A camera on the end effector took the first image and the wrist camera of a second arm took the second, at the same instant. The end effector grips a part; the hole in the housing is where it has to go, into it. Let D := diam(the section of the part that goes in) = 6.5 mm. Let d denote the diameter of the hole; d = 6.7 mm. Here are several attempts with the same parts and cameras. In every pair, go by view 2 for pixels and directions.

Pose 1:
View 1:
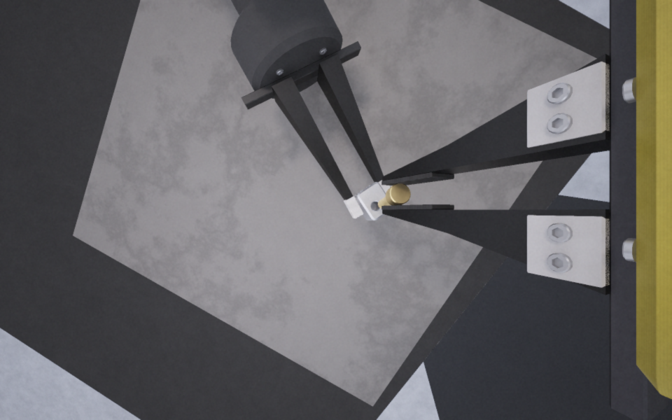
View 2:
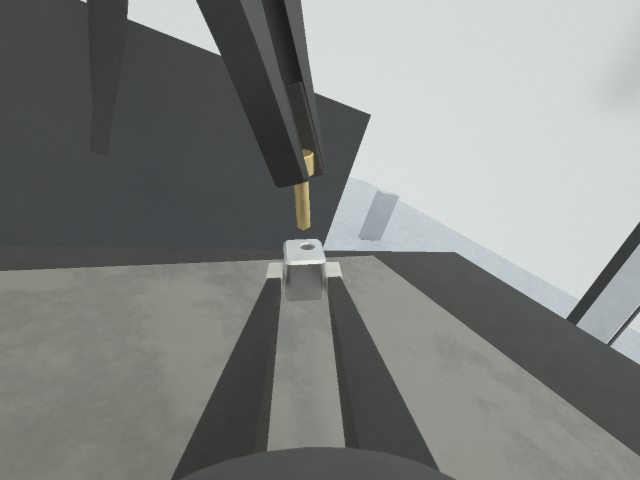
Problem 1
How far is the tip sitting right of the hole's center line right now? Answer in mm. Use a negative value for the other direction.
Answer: -2
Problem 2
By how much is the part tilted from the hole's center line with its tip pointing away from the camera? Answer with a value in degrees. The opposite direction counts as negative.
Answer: 5
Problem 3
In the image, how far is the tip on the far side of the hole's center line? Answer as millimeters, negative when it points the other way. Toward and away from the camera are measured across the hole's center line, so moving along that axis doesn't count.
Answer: 0
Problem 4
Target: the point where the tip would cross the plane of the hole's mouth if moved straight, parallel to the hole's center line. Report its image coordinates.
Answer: (303, 245)
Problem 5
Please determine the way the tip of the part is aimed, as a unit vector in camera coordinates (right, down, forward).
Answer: [0.02, 0.84, 0.54]
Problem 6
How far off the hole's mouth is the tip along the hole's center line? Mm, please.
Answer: 11 mm

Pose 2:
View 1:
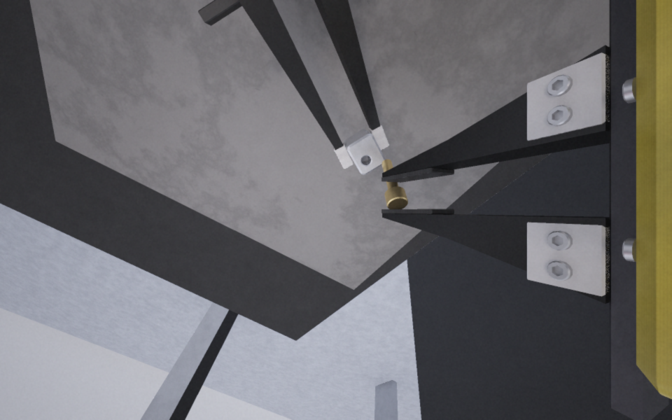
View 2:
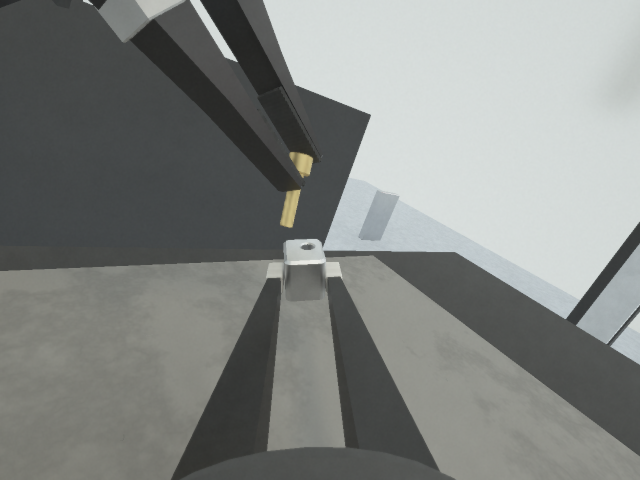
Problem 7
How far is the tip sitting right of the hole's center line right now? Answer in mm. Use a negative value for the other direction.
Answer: -11
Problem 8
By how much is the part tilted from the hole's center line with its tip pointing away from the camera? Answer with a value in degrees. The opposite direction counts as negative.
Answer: -23
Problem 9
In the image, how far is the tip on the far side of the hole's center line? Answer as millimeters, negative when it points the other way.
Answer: 5
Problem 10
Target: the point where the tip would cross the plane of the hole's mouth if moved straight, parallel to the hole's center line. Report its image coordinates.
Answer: (286, 242)
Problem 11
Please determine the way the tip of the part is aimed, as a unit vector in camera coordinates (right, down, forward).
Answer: [-0.22, 0.97, 0.06]
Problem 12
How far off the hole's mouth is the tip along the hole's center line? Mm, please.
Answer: 9 mm
